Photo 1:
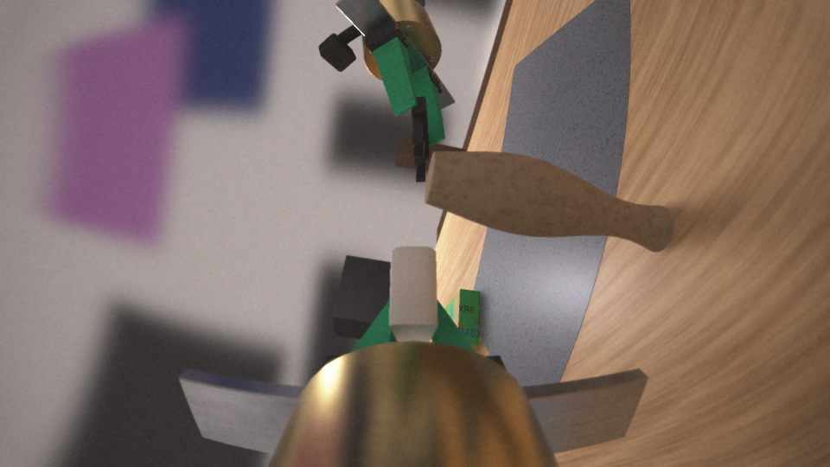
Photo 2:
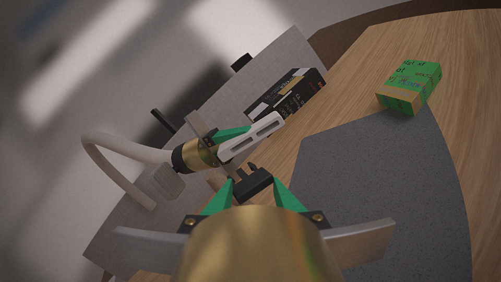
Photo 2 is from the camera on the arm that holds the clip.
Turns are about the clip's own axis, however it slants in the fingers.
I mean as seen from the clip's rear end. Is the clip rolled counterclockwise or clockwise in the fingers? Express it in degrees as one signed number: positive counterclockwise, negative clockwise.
27
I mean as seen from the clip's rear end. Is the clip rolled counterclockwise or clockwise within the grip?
counterclockwise
